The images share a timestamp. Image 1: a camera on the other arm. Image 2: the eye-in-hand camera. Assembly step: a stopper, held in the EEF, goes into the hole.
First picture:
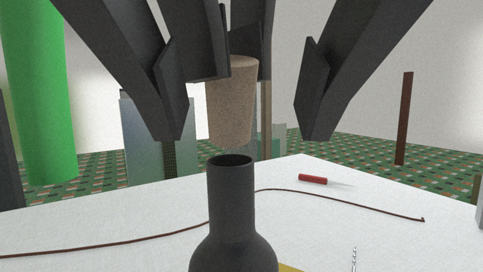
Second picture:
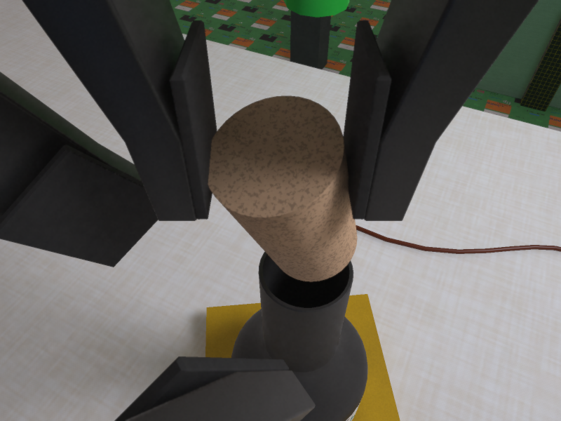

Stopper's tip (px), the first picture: [229, 136]
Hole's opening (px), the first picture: [230, 159]
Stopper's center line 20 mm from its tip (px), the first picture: [230, 106]
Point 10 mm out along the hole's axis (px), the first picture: [229, 143]
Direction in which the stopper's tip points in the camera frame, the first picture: [-0.04, 0.86, 0.50]
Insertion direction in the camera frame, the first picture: [0.02, 0.98, 0.18]
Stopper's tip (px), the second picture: [313, 239]
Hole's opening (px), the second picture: [305, 268]
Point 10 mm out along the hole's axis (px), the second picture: [307, 249]
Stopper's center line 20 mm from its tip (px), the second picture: [298, 208]
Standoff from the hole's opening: 14 mm
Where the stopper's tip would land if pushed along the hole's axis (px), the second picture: [310, 266]
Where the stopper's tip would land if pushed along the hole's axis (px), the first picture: [230, 159]
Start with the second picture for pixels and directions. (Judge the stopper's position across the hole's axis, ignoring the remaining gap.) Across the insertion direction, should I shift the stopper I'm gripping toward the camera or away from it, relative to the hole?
I should shift it toward the camera.
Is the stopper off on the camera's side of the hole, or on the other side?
the other side
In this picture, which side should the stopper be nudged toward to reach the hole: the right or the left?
It should be nudged toward the left.
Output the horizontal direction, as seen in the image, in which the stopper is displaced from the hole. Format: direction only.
right
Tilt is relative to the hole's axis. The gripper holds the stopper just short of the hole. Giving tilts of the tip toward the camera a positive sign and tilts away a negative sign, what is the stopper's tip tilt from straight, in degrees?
-16°
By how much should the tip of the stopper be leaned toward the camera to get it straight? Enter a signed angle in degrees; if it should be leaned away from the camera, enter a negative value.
16°
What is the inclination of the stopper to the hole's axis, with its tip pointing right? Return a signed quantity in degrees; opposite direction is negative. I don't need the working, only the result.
12
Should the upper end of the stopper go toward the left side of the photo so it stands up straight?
No
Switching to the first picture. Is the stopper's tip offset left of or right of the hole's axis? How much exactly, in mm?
0 mm
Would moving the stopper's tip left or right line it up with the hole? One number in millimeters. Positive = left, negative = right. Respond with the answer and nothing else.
0
